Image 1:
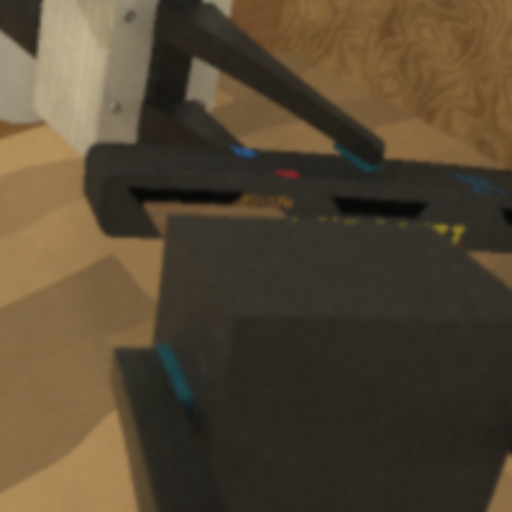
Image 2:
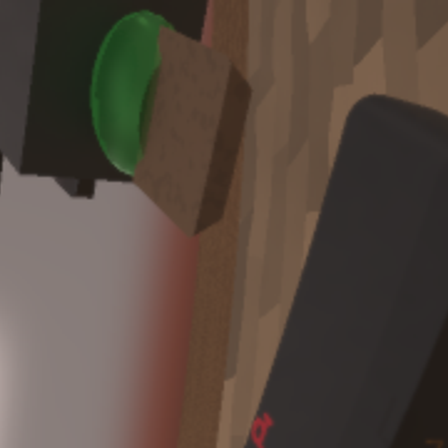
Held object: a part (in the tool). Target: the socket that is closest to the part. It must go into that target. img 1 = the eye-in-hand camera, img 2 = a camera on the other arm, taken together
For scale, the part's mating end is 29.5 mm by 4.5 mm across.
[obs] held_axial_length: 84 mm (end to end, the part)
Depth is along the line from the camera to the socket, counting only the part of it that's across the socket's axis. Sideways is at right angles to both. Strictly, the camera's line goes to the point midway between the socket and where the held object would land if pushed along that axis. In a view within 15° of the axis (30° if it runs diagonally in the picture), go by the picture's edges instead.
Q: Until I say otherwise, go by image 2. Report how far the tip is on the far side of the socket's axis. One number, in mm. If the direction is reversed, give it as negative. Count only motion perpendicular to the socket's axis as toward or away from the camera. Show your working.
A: Image 2: tip at (225, 153), socket at (348, 250)
Image 1: tip at (209, 215), socket at (186, 198)
Let g be the gap along the axis, d the offset away from image 2's camera, and s the offset downward in image 2
s ≈ 0.1 mm
In image 2 it looks 22.7 mm out along the axis: 0.66 g - 0.75 d = 22.7
In image 1 it looks 5.7 mm out along the axis: 0.39 g + 0.88 d + 0.26 s = 5.7
Solving: g = 27.7 mm, d = -5.8 mm
=> -5.8
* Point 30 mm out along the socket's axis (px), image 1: (221, 243)
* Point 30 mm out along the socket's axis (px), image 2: (246, 168)
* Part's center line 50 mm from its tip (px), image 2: (113, 76)
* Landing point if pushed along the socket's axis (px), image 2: (319, 227)
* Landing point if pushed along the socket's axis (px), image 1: (178, 176)
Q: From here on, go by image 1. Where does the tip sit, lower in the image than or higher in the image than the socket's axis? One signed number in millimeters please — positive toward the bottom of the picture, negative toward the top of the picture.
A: -5.4
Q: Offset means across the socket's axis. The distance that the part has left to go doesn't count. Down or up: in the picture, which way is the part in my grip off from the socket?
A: up
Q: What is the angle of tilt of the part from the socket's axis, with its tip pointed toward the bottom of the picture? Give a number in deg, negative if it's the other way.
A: 0
